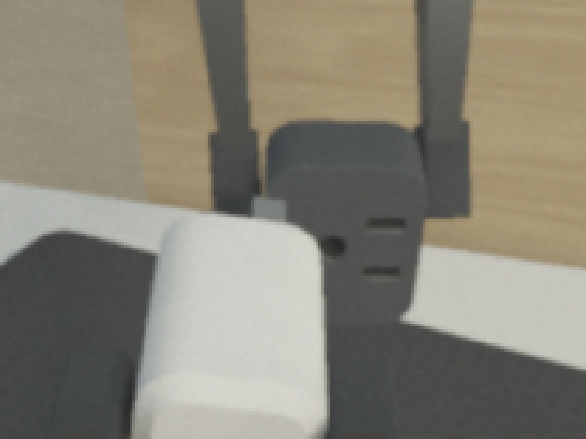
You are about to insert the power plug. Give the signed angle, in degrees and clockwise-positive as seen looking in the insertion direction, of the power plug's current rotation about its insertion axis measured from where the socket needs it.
+9°
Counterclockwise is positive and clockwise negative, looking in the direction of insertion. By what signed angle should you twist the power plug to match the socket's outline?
+9°
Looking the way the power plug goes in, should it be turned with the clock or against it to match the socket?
Against it
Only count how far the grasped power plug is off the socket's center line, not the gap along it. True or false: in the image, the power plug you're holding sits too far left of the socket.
True
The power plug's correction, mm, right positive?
24 mm
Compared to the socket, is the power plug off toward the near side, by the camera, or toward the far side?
Toward the near side, 14 mm.
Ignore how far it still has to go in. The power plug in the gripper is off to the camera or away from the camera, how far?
To the camera, 14 mm.
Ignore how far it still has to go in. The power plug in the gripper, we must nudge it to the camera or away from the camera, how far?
Away from the camera, 14 mm.
